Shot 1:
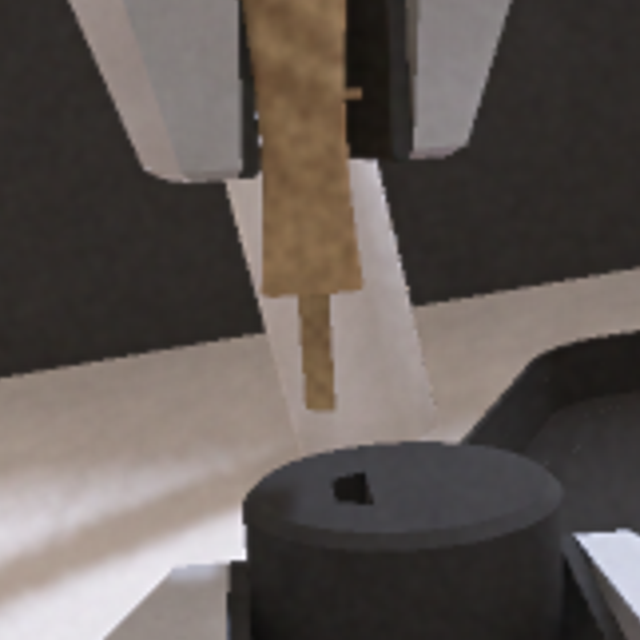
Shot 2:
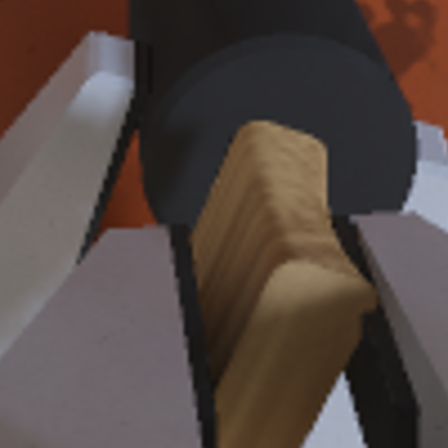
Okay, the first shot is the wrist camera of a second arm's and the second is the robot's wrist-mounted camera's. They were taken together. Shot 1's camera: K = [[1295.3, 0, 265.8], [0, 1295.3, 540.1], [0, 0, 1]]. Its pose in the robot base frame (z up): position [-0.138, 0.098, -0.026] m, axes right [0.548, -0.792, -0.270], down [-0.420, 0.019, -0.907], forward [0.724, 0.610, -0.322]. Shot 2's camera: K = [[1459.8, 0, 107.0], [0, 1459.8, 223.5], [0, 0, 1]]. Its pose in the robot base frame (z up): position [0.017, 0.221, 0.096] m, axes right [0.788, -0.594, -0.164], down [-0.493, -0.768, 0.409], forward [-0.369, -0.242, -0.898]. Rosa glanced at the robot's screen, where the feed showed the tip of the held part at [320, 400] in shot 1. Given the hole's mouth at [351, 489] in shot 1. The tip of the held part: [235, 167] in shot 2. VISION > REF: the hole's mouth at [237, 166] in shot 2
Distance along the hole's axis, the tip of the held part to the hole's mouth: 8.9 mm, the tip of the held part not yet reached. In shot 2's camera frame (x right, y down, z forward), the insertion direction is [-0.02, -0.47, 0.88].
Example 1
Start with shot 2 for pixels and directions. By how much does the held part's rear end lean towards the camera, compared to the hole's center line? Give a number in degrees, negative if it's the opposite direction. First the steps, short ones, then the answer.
Tip at [235, 167]
30 mm back along its center line: [265, 305]
If it were straight, that would be at [265, 305]
The difference has a component of 0.0 px nearer to the camera
At about 8.83 px/mm, that's 0.0 / 8.83 = 0.0 mm
Its rear end leans asin(0.0 / 30) = 0° that way
Final answer: 0

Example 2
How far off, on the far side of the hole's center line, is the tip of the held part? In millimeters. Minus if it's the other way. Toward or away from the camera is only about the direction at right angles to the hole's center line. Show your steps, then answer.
Shot 2: tip at [235, 167], hole at [237, 166]
Shot 1: tip at [320, 400], hole at [351, 489]
Let g be the gap along the axis, d the offset away from shot 2's camera, and s the offset to the right in shot 2
s ≈ -0.3 mm
In shot 2 it looks 0.1 mm out along the axis: 0.45 g + 0.89 d = 0.1
In shot 1 it looks 9.5 mm out along the axis: 0.95 g - 0.25 d + 0.17 s = 9.5
Solving: g = 8.9 mm, d = -4.4 mm
Final answer: -4.4

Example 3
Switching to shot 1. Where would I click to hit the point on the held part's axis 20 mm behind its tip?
[308, 207]

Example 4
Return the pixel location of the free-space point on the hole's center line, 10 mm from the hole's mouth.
[346, 396]

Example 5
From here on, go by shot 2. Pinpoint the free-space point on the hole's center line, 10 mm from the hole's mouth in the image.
[246, 204]

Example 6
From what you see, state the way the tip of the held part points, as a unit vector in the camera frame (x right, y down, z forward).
[-0.02, -0.47, 0.88]

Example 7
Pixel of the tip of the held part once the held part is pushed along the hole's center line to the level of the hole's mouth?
[227, 134]

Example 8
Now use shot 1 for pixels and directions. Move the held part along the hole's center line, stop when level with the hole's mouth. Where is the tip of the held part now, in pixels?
[325, 481]
